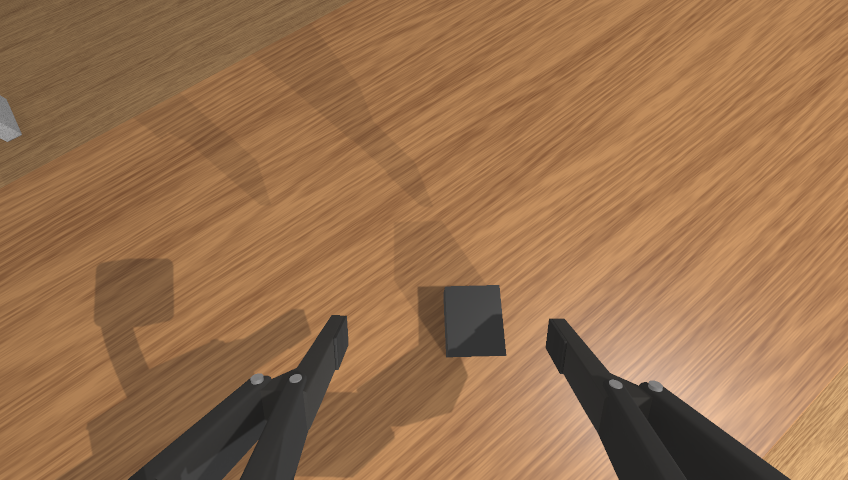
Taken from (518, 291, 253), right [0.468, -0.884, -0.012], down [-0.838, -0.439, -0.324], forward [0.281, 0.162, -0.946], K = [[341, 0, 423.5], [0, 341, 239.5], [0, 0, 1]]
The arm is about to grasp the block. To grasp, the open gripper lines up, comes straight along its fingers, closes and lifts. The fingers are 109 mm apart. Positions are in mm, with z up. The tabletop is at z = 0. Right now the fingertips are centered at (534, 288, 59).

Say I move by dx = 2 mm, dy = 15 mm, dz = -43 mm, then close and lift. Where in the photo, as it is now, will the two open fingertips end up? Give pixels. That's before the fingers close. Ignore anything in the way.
(345, 321) and (506, 324)

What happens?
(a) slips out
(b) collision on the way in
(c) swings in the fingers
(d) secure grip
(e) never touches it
d
